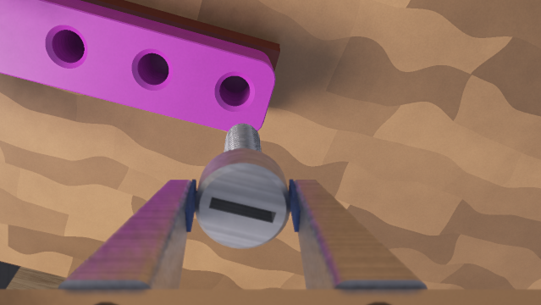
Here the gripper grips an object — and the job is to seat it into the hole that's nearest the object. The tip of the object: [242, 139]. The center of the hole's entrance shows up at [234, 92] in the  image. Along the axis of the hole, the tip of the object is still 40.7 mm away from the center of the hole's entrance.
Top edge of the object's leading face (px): [242, 123]
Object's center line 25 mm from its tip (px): [242, 166]
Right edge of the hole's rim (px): [250, 92]
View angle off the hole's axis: 12.3°
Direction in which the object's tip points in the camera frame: [0.00, -0.40, 0.92]
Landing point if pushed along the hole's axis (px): [242, 109]
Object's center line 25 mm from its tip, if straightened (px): [242, 166]
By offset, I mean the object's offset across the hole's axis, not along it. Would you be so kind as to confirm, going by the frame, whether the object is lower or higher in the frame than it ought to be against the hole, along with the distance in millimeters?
Lower, 7.5 mm
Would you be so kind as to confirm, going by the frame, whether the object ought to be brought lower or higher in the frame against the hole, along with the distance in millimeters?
Higher, 7.5 mm
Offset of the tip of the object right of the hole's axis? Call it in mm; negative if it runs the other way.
3.4
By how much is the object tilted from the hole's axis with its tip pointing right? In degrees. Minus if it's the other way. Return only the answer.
0.0
